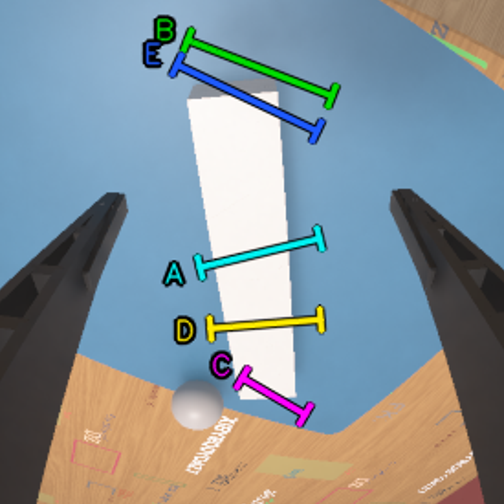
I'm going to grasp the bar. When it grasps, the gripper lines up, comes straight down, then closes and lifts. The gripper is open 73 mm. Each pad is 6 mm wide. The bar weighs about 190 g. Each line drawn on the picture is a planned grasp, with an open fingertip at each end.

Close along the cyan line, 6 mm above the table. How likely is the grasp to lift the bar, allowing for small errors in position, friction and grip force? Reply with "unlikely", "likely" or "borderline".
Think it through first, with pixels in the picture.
Open fingertips: (200, 267) and (319, 238)
Way in: clear.
The fingers overlap it by 17 mm from their tips.
Width at the pads: 42 mm
Once gripped, the pads press on it about 10° from head-on.
Weight: about 190 g
Center of mass: (254, 275), 11 mm horizontally from the middle of where it's gripped
The pads can hold that.
Answer: likely
